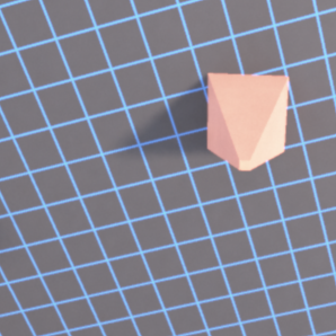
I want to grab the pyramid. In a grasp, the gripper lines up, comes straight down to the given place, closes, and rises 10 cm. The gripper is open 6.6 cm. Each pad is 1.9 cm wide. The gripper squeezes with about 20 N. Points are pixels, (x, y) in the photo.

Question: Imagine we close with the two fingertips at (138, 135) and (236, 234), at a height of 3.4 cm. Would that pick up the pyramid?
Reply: No
